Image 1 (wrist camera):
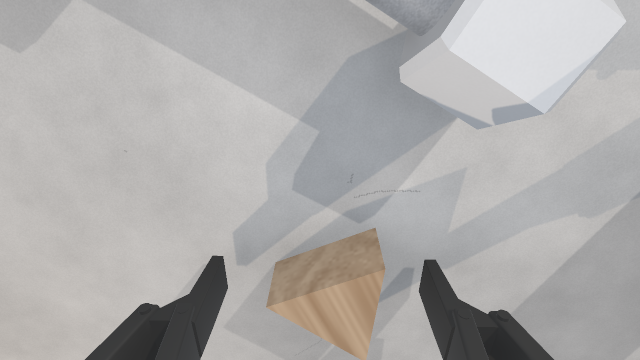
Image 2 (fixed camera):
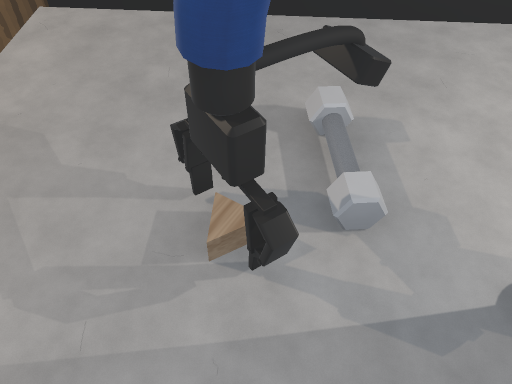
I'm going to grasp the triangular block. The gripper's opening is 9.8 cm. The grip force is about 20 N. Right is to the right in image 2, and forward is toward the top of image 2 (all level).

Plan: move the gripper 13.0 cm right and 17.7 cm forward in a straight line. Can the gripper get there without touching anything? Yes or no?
No
